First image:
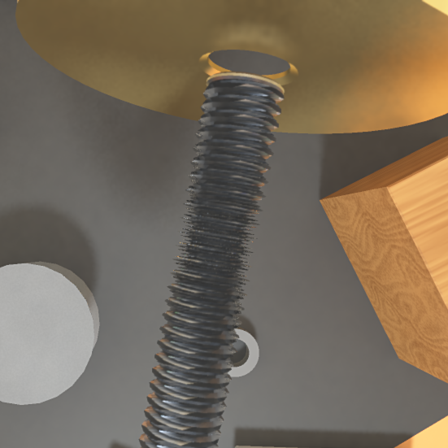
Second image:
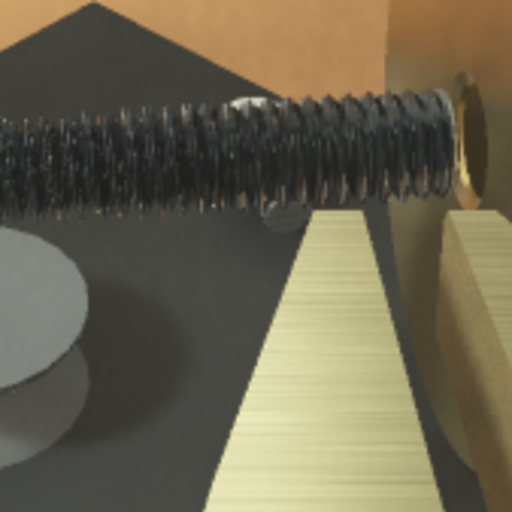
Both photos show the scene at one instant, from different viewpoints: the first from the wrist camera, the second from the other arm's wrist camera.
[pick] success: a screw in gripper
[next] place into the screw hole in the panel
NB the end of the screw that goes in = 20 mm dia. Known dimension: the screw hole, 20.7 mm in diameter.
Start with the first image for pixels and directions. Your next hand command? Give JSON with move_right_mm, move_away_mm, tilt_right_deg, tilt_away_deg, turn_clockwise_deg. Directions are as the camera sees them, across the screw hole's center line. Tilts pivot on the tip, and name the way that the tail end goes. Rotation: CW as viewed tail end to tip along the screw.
{"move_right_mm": -0.1, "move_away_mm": 0.1, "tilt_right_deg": 0, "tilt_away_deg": 0, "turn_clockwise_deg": 0}
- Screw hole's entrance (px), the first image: (247, 69)
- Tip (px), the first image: (245, 84)
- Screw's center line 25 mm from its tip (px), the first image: (226, 183)
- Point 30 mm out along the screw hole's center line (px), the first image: (226, 189)
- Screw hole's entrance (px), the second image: (466, 142)
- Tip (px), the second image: (445, 143)
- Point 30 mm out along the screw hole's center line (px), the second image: (298, 152)
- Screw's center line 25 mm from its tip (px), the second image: (305, 152)
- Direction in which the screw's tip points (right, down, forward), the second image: [0.99, -0.07, 0.09]
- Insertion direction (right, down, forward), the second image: [0.99, -0.07, 0.09]
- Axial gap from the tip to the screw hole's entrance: 4 mm
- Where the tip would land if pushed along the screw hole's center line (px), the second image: (466, 141)
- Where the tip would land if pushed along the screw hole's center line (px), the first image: (248, 69)
